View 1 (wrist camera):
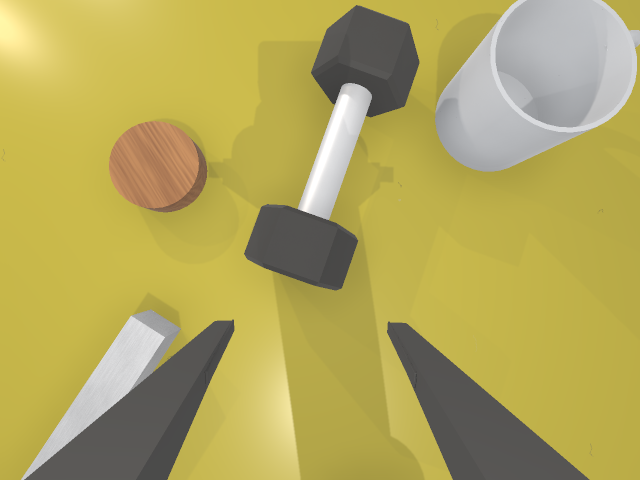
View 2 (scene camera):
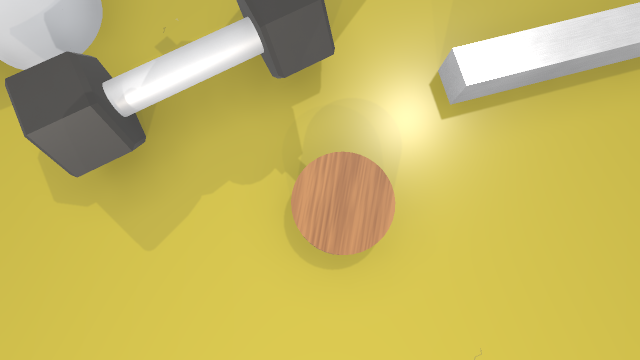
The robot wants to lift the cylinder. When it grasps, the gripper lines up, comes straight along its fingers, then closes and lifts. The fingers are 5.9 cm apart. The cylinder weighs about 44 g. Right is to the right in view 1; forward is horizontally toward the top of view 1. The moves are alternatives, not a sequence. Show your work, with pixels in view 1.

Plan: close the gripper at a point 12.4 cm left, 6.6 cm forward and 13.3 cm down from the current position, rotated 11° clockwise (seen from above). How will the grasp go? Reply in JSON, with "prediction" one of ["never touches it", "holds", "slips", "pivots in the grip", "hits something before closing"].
Open fingertips: (113, 200) and (188, 216)
Their height above the table: 0.9 cm
Way in: clear.
The fingers overlap it by 1.2 cm from their tips.
They meet a corner or a slope.
That's too steep for friction to hold.
Answer: {"prediction": "slips"}

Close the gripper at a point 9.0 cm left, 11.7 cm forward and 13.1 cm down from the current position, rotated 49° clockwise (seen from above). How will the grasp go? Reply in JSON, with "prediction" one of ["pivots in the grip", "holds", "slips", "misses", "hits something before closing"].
Open fingertips: (171, 115) and (219, 172)
Their height above the table: 1.1 cm
Way in: clear.
The fingers overlap it by 1.1 cm from their tips.
They meet a corner or a slope.
That's too steep for friction to hold.
Answer: {"prediction": "slips"}
